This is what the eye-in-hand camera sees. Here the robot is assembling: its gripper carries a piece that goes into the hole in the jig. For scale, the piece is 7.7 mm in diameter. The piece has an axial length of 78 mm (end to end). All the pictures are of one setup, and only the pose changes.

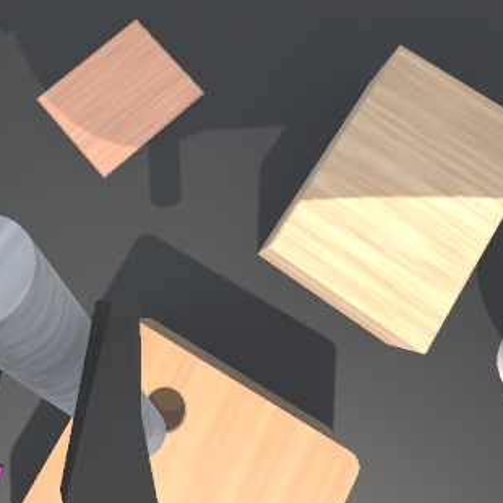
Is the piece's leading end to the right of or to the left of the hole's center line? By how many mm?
1.9 mm left

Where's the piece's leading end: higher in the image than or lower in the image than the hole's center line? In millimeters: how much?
1.7 mm higher

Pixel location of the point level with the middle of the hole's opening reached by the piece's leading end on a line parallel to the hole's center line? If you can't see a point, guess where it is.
x=156, y=400

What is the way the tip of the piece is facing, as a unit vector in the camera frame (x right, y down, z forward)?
[0.06, 0.54, 0.84]

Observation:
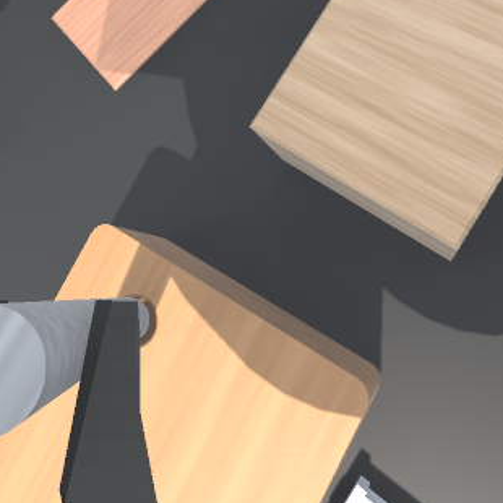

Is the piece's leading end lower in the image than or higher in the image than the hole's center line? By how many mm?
0.4 mm higher

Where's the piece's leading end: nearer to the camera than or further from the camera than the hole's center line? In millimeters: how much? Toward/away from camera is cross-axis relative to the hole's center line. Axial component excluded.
0.1 mm further

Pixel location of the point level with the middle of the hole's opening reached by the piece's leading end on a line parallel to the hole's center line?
x=132, y=319

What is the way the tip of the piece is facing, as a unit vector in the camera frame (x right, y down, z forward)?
[0.00, 0.26, 0.97]

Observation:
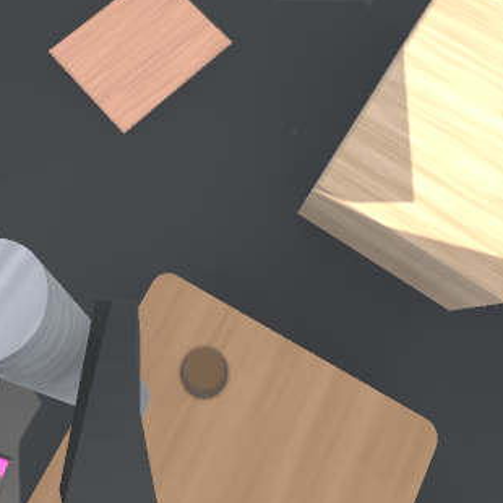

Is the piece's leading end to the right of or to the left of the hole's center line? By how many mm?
13.2 mm left

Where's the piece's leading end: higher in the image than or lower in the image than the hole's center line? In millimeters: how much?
3.7 mm lower

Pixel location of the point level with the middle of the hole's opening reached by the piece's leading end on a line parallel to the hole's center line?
x=130, y=395

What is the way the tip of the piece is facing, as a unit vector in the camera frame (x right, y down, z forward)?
[0.01, 0.46, 0.89]

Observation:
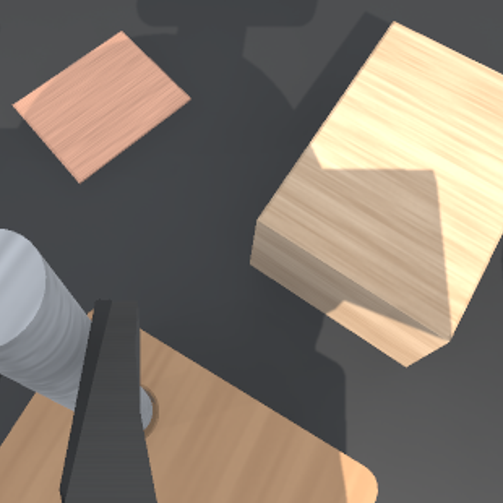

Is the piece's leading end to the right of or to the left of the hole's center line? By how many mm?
0.1 mm left

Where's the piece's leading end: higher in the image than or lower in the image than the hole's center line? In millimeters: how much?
0.0 mm

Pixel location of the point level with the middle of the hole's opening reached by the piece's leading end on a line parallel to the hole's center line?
x=131, y=412

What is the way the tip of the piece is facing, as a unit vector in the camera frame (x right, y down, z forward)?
[0.02, 0.49, 0.87]

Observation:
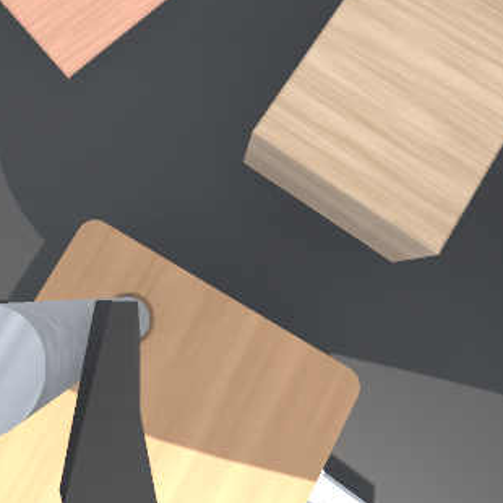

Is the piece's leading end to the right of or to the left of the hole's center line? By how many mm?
0.0 mm

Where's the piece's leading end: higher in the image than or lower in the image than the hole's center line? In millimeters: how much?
0.0 mm

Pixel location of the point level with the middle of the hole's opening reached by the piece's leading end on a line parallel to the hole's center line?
x=127, y=319

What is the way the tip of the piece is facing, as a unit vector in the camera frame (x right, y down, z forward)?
[0.00, 0.26, 0.97]

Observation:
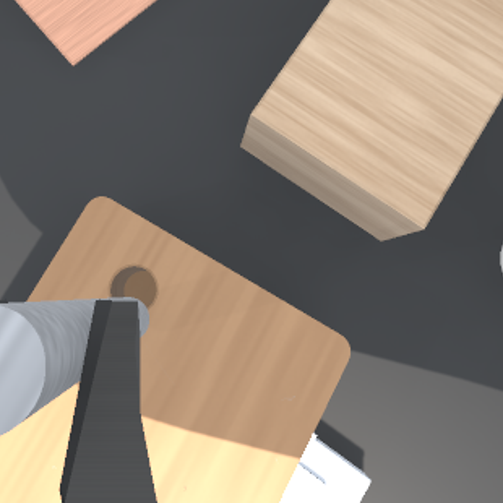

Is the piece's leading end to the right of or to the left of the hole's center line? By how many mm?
0.3 mm left

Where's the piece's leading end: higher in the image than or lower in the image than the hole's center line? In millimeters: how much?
5.2 mm lower

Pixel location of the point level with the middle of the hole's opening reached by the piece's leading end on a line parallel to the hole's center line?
x=131, y=318

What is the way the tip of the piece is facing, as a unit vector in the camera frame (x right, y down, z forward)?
[0.00, 0.26, 0.97]

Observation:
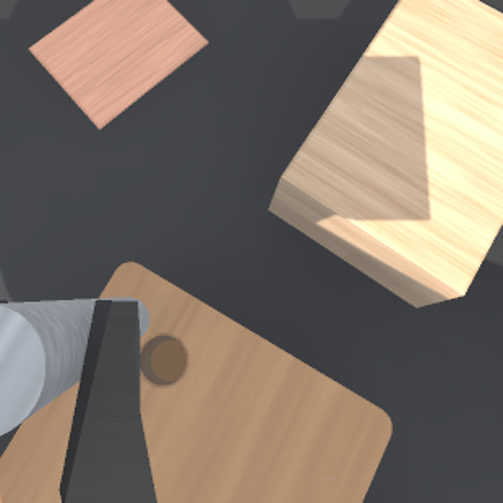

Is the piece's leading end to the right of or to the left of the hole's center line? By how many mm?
6.0 mm left

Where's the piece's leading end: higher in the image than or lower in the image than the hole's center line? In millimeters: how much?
6.7 mm higher

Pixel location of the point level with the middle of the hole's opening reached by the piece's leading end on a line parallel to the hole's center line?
x=131, y=321

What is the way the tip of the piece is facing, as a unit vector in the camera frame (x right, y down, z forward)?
[0.00, 0.26, 0.97]

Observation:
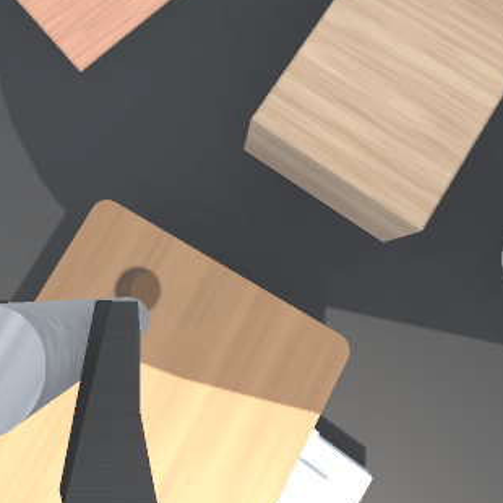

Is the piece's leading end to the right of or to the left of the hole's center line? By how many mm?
0.5 mm left

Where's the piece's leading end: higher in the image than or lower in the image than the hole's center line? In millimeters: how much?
5.1 mm lower

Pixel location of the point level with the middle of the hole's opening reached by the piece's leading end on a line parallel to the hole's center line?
x=134, y=317

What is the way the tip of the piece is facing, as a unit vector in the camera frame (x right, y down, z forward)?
[0.00, 0.26, 0.97]
